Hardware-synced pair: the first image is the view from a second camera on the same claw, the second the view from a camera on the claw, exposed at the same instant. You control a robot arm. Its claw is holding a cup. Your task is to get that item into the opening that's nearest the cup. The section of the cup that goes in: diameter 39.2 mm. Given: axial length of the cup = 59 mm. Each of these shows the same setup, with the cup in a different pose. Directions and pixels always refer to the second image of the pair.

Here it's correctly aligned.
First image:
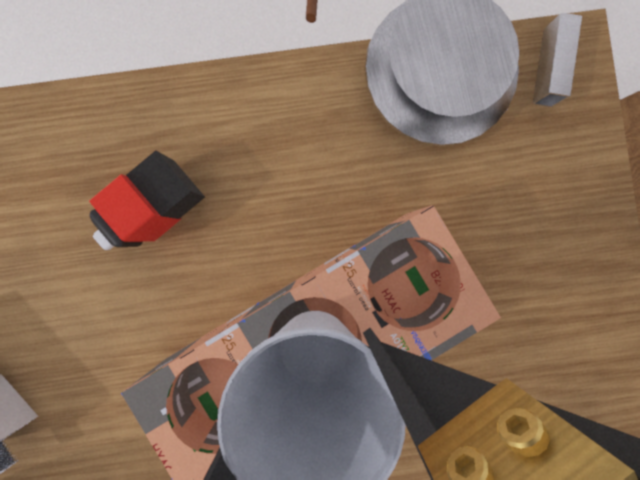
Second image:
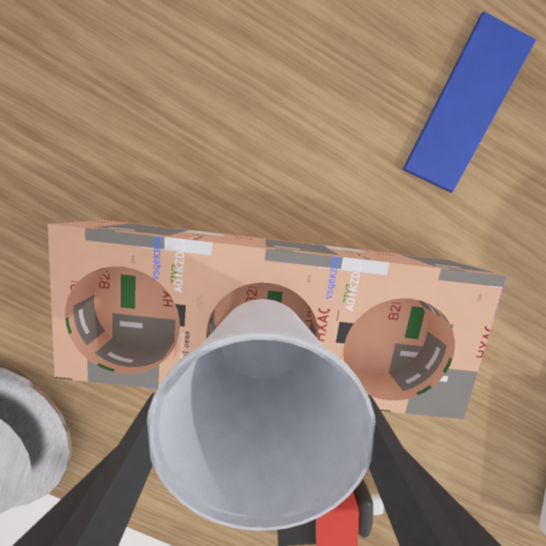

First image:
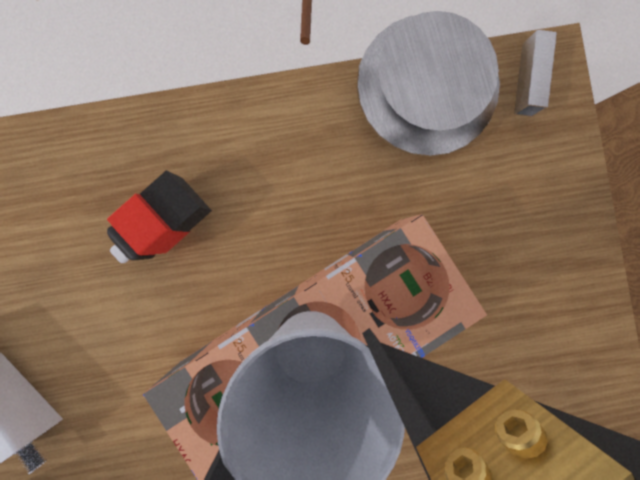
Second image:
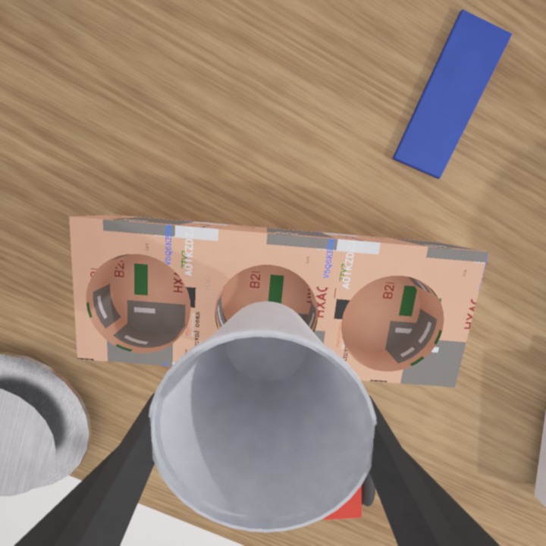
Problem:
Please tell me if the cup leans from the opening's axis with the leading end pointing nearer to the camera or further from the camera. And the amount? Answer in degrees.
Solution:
Further, 2°

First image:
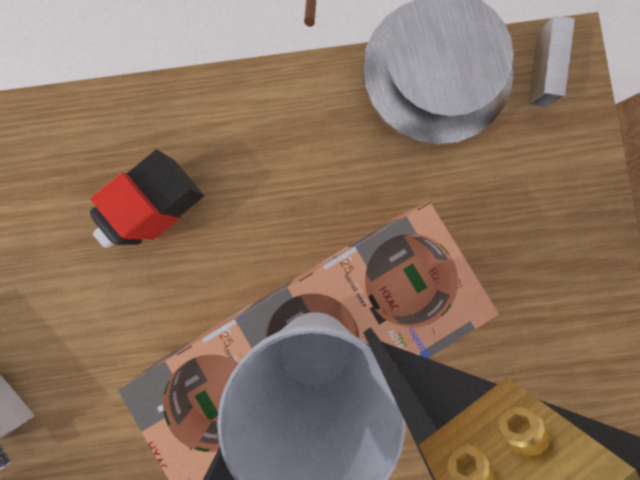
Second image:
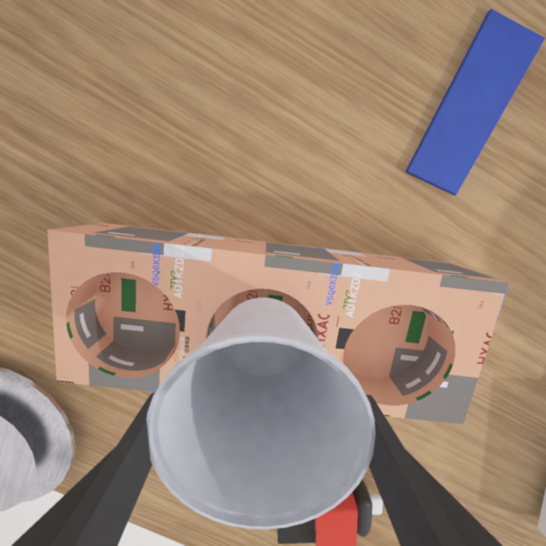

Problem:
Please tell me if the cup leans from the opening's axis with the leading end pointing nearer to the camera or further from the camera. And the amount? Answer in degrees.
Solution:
0°

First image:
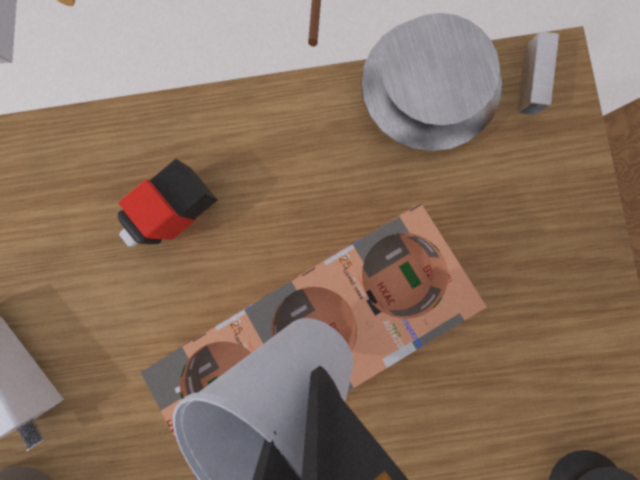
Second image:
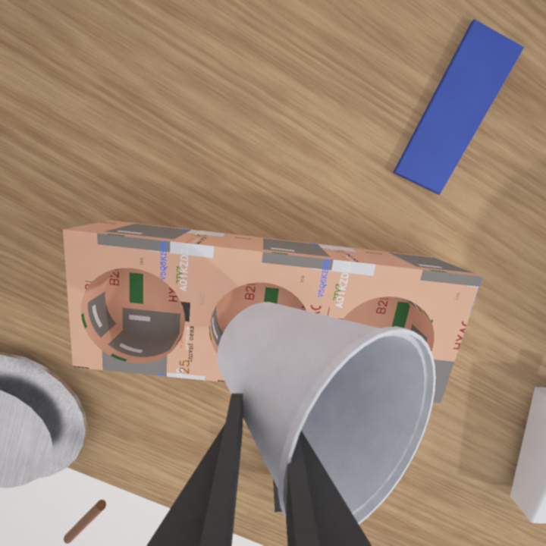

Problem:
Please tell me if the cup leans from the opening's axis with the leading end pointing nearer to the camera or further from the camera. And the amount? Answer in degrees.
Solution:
Further, 3°

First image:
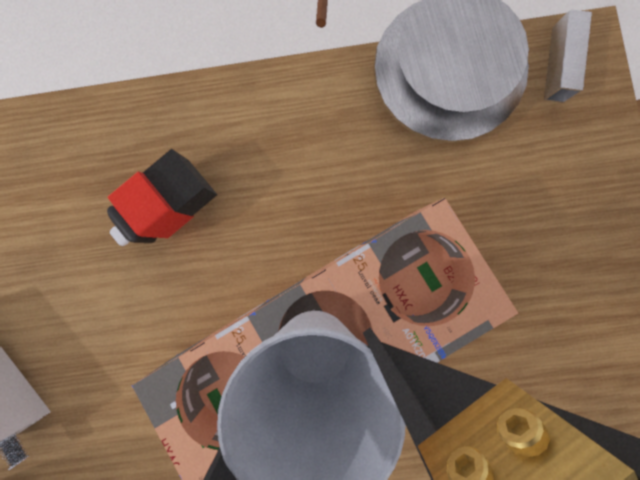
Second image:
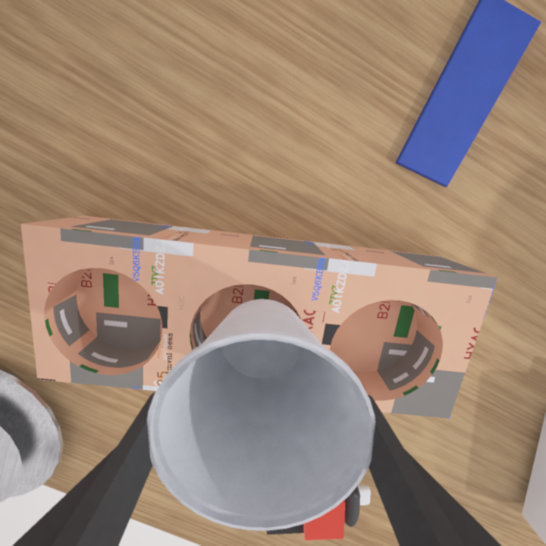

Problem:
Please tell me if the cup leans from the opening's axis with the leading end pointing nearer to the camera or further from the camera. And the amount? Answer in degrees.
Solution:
Further, 3°

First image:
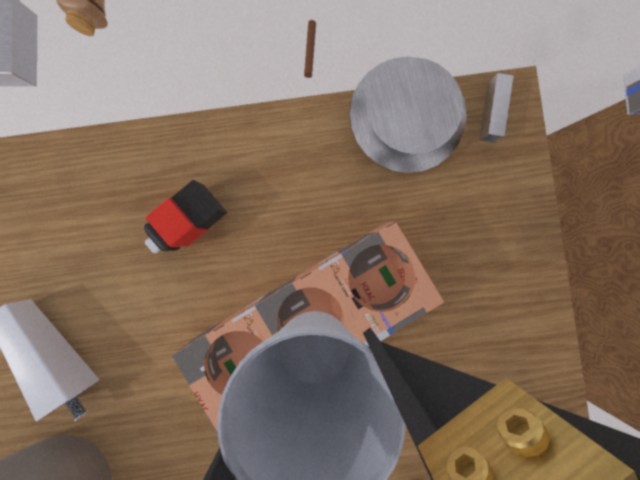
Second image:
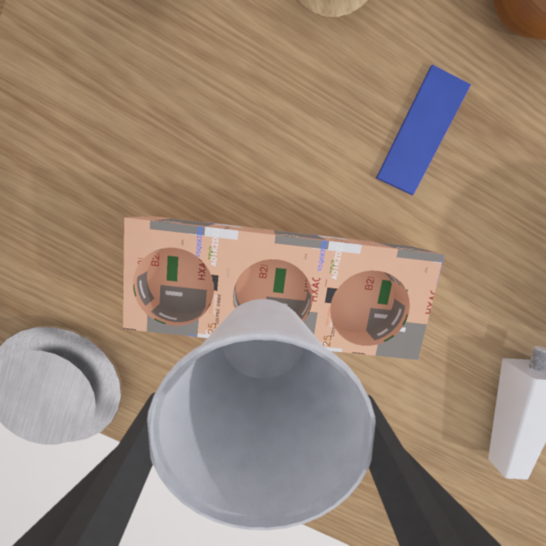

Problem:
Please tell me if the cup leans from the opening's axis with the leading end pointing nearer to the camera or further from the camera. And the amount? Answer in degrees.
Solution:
0°
